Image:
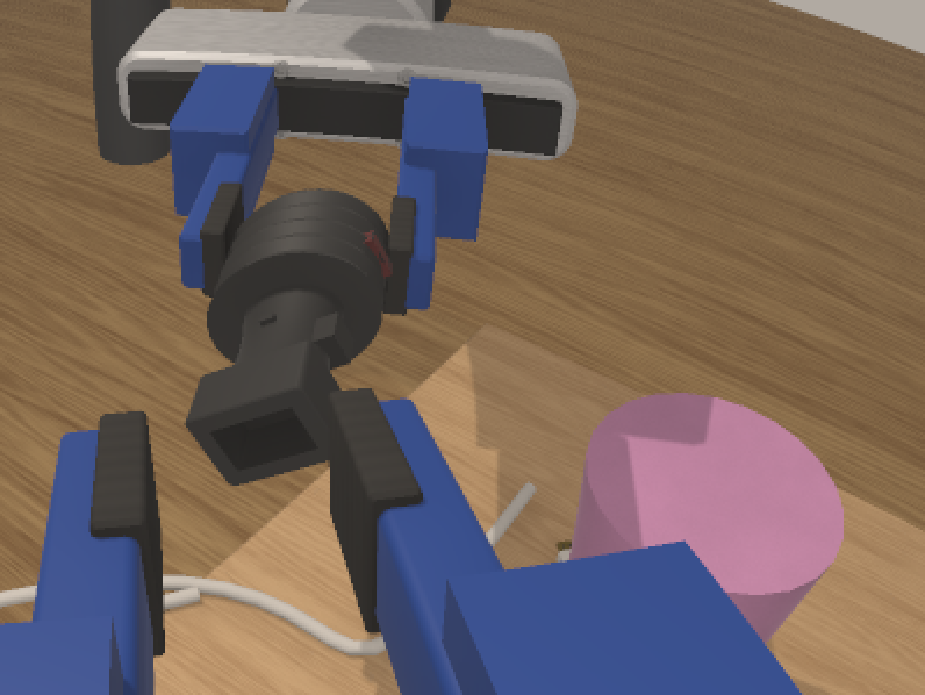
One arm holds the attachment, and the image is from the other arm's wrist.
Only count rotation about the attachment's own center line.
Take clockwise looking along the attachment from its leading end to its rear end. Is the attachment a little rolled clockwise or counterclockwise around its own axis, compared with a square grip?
Counterclockwise
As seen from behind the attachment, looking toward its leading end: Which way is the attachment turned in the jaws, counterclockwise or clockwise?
Clockwise
